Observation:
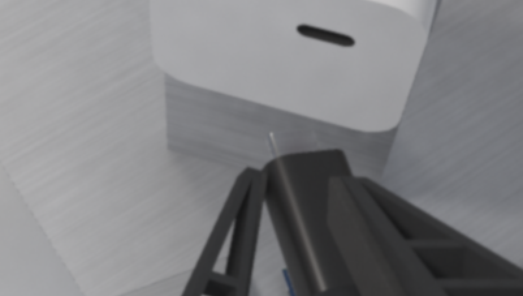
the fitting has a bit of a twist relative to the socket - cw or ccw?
cw
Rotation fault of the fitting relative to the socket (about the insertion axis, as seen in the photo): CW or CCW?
CW
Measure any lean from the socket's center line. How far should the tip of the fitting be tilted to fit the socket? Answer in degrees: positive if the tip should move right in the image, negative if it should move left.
+32.9°
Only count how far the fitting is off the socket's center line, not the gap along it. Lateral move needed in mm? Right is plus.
1.5 mm
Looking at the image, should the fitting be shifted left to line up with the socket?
No
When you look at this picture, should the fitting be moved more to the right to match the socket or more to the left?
right
